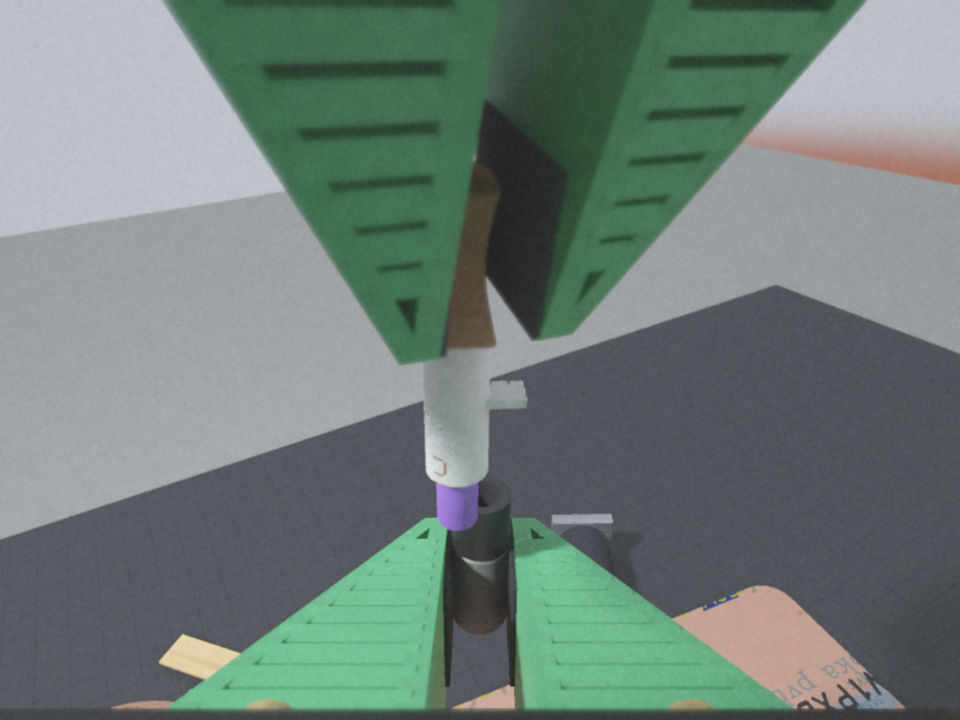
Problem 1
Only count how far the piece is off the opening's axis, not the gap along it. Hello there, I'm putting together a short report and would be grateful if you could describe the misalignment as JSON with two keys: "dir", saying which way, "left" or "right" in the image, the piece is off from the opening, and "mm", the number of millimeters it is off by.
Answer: {"dir": "left", "mm": 3.2}

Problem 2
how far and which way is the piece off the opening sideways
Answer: 3.2 mm left

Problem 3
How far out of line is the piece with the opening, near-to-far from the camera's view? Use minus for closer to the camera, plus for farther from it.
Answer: -10.1 mm
